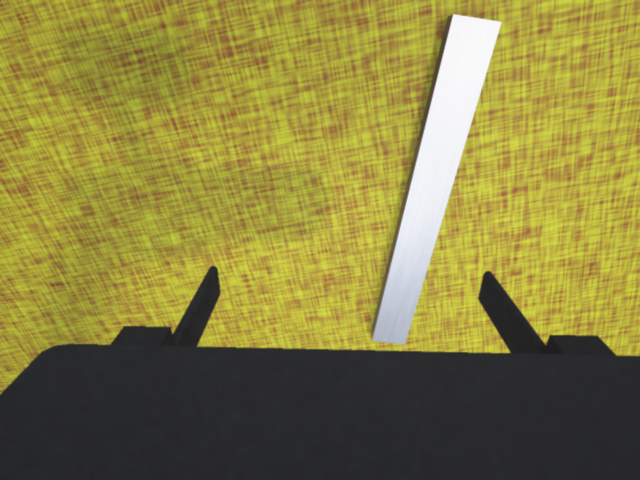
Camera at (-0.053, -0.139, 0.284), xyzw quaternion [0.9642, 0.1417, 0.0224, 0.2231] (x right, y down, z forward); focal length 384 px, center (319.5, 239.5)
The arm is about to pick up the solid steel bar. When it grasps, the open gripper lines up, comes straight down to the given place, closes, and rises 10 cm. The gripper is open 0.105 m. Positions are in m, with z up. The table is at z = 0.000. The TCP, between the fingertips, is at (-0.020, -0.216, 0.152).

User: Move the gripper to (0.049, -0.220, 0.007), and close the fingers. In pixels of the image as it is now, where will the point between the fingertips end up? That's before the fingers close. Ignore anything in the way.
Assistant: (423, 208)

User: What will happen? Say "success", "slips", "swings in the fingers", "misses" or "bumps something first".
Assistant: success
